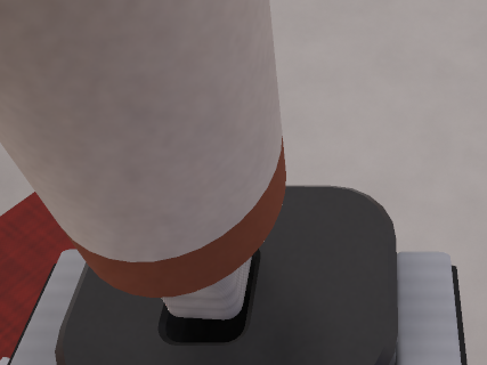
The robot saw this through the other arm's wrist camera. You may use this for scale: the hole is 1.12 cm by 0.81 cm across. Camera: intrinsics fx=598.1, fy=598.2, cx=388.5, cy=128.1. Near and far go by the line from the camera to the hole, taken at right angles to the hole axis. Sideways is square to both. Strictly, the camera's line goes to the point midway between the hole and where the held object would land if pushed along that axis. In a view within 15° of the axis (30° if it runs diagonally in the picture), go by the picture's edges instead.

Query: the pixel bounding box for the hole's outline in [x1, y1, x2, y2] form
[159, 243, 257, 340]
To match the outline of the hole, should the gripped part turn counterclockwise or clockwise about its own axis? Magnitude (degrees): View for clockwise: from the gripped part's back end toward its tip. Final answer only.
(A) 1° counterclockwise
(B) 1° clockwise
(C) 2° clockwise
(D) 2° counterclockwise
D
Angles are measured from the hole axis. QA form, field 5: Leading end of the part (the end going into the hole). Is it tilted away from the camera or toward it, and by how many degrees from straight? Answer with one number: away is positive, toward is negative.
7°
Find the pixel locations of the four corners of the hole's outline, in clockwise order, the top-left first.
[185, 243], [257, 244], [241, 340], [159, 339]
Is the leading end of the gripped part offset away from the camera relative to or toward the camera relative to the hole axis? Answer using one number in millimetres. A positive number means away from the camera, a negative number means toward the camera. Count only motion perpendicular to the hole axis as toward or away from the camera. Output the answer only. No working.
1.5
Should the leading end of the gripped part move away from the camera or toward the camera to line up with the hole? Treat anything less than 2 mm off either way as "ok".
ok
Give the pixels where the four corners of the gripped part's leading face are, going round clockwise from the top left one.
[190, 226], [255, 230], [239, 319], [167, 315]
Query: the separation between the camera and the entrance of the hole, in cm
6.9 cm
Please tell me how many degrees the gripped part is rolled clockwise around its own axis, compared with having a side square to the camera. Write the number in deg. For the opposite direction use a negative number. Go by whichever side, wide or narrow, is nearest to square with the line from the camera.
28
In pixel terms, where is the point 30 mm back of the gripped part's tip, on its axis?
[148, 82]
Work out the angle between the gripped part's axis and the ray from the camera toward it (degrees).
27°
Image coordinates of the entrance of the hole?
[211, 289]
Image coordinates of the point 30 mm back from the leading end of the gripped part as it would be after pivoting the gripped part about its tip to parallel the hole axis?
[136, 51]
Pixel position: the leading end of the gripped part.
[213, 270]
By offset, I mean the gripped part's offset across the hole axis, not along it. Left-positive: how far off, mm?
-0.8 mm
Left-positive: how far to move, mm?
0.8 mm
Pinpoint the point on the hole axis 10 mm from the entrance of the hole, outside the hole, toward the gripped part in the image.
[191, 236]
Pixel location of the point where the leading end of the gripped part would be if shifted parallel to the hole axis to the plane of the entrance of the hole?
[215, 274]
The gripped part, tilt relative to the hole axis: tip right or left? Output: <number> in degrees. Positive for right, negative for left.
0
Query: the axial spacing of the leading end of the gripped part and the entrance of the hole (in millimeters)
0.8 mm
